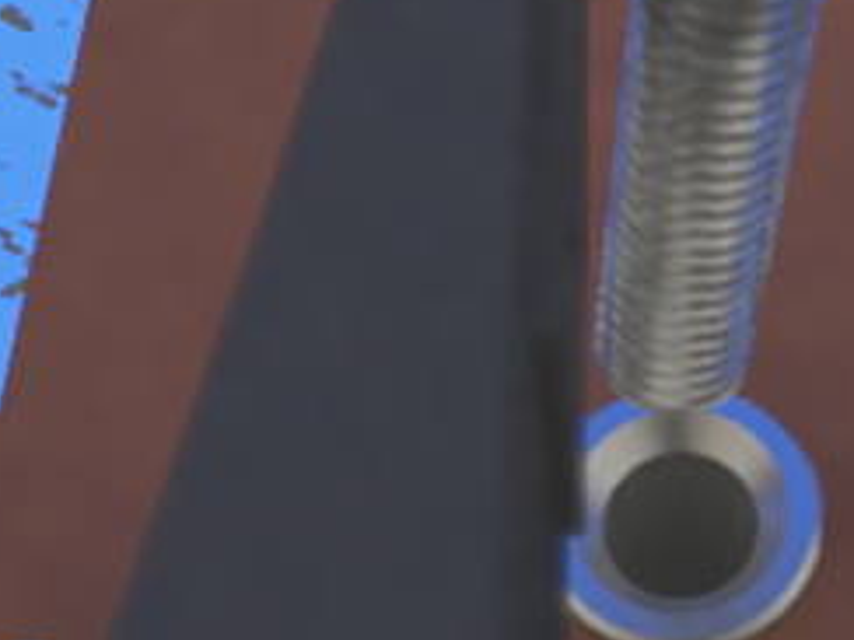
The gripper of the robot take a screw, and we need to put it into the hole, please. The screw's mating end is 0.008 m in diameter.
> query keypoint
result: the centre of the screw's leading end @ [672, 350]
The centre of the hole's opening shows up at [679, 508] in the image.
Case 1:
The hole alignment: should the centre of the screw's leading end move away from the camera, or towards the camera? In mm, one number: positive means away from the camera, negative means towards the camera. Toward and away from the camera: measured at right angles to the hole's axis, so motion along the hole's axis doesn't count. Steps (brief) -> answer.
Tip at [672, 350], hole at [679, 508]
Gap along the axis ≈ 10.9 mm
Pushed straight in, it lands at [679, 464]
Its miss has a component of 43.9 px away from the camera
Scale that way ≈ 17.46 px/mm
Offset = 43.9 / 17.46 = 2.5 mm
=> -2.5

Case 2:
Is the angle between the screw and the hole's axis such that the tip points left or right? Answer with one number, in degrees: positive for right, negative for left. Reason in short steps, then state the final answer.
Tip at [672, 350]
20 mm back along its center line: [710, 99]
If it were straight, that would be at [656, 100]
The difference has a component of 53.5 px right
At about 22.5 px/mm, that's 53.5 / 22.5 = 2.4 mm
Its tail end leans asin(2.4 / 20) = 7° that way, so its tip points left
=> -7

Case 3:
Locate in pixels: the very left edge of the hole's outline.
[600, 513]

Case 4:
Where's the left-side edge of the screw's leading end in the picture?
[596, 350]

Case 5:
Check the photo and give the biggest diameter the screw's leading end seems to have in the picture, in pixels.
152

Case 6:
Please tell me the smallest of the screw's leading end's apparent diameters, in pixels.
132

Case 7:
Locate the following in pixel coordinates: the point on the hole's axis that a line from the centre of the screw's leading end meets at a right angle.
[672, 395]
